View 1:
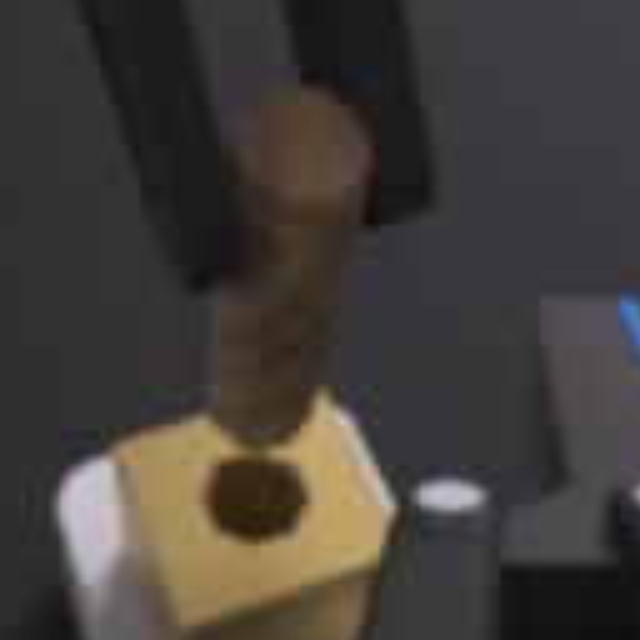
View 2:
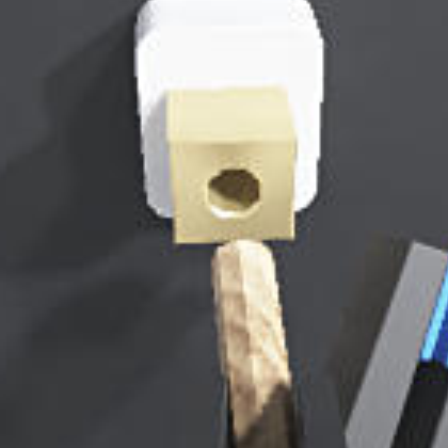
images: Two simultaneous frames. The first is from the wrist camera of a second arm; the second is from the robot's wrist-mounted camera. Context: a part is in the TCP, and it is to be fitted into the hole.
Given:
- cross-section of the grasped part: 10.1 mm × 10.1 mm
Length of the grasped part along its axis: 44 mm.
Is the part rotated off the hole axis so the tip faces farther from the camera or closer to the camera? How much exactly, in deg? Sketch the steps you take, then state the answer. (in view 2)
Tip at [241, 257]
30 mm back along its center line: [258, 403]
If it were straight, that would be at [256, 380]
The difference has a component of 25.8 px farther from the camera
At about 4.38 px/mm, that's 25.8 / 4.38 = 5.9 mm
Its rear end leans asin(5.9 / 30) = 11° that way, so its tip points closer to the camera
=> Closer, 11°
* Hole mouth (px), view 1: [255, 496]
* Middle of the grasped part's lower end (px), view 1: [259, 402]
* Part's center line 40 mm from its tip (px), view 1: [298, 172]
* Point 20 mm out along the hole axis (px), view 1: [253, 379]
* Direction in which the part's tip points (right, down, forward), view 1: [-0.13, 0.58, 0.81]
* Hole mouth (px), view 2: [234, 193]
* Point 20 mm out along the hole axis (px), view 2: [242, 257]
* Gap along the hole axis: 18.1 mm
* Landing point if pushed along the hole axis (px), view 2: [234, 199]
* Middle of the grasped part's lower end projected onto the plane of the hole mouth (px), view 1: [260, 507]
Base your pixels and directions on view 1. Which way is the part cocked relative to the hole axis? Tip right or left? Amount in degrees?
Left, 4°
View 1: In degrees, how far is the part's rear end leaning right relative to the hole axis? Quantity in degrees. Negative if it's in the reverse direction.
4
